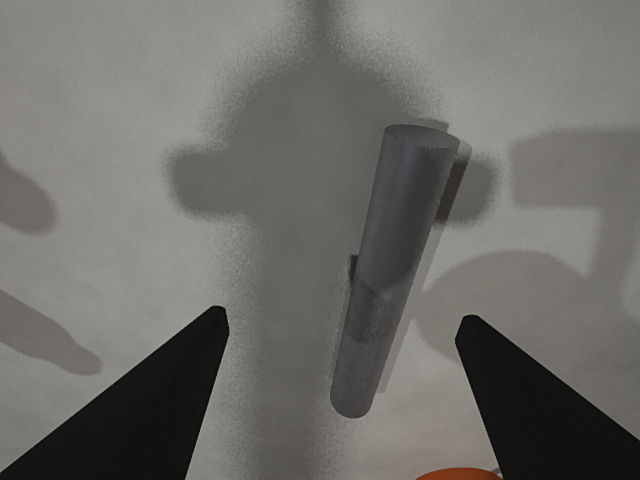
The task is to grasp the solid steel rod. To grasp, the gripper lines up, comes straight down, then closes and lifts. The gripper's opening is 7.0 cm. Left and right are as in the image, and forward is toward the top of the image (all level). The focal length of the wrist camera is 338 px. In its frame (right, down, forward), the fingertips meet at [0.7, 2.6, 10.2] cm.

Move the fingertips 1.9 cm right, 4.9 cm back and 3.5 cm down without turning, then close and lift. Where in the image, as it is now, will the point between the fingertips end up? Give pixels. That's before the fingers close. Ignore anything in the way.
[376, 340]

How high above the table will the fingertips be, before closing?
3.9 cm

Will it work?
No

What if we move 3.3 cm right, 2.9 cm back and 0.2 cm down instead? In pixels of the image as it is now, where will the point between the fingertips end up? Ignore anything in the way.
[434, 380]

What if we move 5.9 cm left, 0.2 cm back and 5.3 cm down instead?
[205, 233]
